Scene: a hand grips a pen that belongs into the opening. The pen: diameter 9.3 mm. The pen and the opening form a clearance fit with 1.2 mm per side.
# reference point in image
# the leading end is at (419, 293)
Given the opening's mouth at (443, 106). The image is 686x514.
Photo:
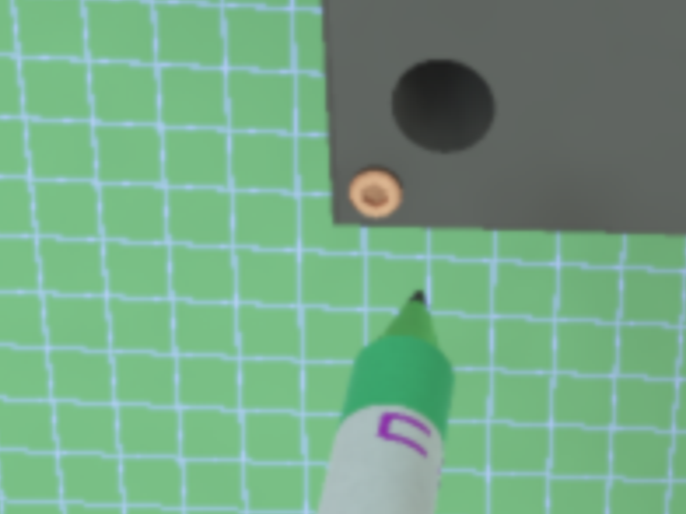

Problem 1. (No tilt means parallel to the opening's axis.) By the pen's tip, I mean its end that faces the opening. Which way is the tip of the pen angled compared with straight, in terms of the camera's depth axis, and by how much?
Toward the camera, 3°

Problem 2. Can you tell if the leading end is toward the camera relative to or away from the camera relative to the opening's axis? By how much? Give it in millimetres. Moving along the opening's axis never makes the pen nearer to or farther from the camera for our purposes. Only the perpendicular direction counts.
away, 1.9 mm

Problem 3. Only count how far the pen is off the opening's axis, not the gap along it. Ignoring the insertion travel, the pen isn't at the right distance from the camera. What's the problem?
It's too far from the camera.

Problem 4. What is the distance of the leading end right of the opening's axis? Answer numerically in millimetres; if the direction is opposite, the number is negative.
1.7

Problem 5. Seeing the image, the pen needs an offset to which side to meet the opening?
The left
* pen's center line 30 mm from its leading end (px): (381, 486)
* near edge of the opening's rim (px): (453, 60)
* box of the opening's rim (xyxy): [391, 58, 494, 152]
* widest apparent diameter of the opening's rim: 104 px
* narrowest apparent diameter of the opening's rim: 93 px
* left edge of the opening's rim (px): (391, 95)
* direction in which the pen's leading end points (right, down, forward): [-0.02, -0.52, 0.86]
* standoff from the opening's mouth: 38.6 mm
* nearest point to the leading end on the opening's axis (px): (405, 273)
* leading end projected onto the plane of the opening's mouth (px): (454, 124)
